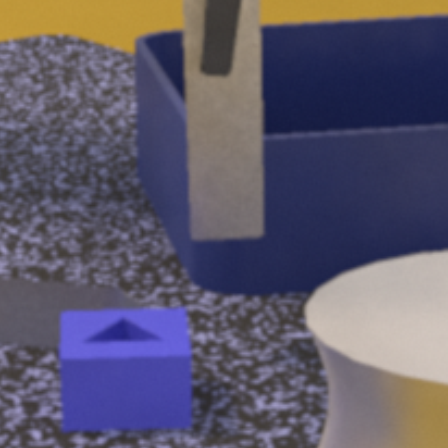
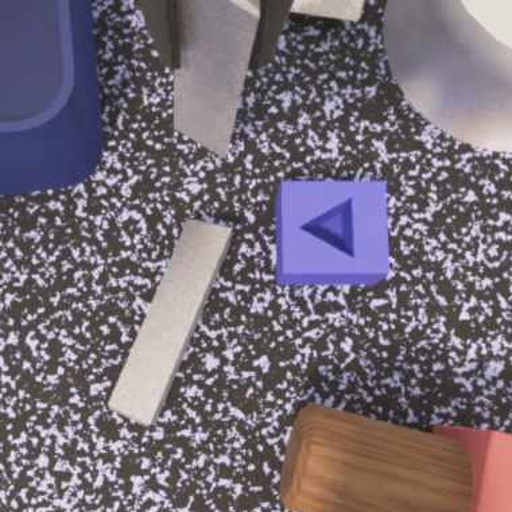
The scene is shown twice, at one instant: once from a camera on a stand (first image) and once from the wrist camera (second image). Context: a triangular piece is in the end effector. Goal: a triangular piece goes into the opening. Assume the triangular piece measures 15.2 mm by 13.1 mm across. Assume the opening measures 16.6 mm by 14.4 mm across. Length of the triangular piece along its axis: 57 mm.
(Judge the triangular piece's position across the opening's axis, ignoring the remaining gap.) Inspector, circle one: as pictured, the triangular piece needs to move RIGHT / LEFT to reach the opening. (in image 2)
Right

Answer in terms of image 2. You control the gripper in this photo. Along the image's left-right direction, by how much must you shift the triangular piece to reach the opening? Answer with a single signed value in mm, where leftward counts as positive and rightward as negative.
-38.3 mm

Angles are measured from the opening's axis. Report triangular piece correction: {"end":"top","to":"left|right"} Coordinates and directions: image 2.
{"end":"top","to":"left"}

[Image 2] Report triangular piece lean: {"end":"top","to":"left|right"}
{"end":"top","to":"right"}

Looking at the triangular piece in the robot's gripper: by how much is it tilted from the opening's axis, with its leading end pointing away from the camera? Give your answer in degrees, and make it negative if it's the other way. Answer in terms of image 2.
+0.5

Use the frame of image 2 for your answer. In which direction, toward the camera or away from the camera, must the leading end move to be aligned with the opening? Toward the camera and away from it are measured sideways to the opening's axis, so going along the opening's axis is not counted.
Toward
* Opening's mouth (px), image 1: (124, 332)
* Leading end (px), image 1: (226, 233)
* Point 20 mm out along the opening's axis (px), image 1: (122, 235)
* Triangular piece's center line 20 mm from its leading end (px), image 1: (223, 141)
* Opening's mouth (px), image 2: (334, 226)
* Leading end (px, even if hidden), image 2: (208, 131)
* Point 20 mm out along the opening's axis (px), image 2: (353, 200)
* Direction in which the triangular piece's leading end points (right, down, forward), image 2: [-0.08, 0.11, 0.99]
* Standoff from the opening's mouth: 9.5 mm
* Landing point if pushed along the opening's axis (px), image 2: (208, 147)
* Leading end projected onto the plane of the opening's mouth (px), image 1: (226, 276)

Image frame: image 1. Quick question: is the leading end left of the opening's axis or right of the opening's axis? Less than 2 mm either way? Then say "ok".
Right

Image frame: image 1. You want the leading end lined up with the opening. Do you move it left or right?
Left

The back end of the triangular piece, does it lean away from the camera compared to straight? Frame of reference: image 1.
No
